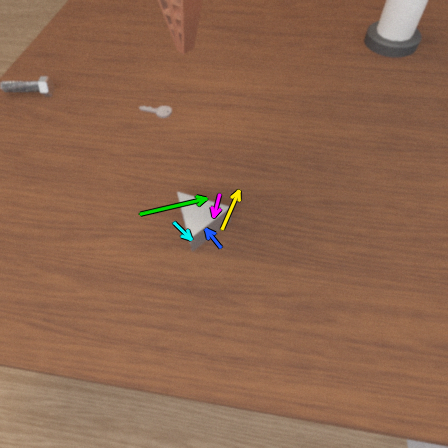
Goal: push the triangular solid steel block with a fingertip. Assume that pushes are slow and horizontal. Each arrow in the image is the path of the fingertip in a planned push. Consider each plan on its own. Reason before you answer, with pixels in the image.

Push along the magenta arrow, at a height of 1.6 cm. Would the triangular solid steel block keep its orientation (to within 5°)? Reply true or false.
Center of mass: (200, 219)
Path: (219, 194) to (213, 216)
Looking along the push, its line passes 1.5 cm left of the center of mass.
Pushing on the left turns it clockwise.
Answer: false

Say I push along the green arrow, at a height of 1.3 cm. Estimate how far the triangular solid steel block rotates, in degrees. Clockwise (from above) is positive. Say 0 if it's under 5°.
Center of mass: (200, 219)
Path: (140, 214) to (205, 198)
Looking along the push, its line passes 2.7 cm left of the center of mass.
Pushing on the left turns it clockwise.
Answer: 52
